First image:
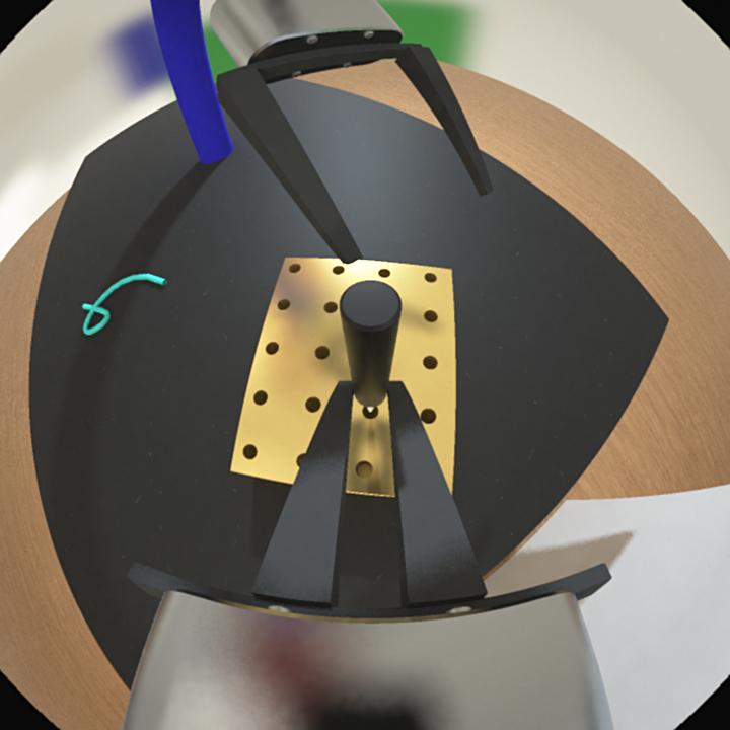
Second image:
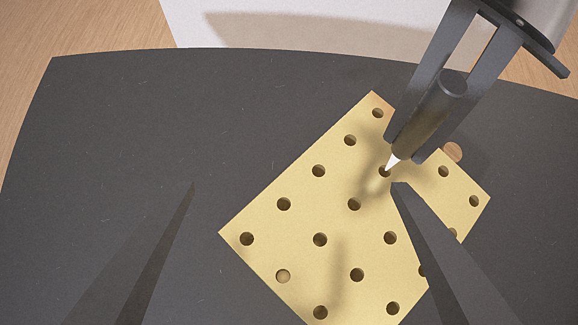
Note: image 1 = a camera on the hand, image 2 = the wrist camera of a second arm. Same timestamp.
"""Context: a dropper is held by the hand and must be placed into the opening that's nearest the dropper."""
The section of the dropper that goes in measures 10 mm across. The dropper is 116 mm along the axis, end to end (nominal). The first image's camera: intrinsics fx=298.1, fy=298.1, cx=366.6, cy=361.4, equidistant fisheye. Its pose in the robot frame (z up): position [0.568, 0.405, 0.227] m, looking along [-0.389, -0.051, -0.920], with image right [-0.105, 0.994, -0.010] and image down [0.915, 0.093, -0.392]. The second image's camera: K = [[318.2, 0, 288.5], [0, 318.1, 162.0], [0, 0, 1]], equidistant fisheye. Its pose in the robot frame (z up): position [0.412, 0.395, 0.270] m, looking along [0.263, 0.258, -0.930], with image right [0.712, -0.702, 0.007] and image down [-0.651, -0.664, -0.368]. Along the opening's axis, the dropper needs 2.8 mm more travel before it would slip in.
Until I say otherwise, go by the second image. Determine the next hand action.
It's lined up and straight, so slide it straight in.
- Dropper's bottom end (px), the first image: (370,409)
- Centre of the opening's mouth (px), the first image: (370,410)
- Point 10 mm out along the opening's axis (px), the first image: (370,406)
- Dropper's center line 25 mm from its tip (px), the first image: (370,399)
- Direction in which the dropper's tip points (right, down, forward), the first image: [0.01, 0.39, 0.92]
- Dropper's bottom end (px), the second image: (385,169)
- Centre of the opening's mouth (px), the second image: (384,171)
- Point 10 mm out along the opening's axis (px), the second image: (388,166)
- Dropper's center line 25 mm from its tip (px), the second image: (395,157)
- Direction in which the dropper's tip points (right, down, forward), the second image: [-0.01, 0.37, 0.93]
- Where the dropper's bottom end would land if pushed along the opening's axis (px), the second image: (384,170)
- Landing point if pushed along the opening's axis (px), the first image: (370,411)
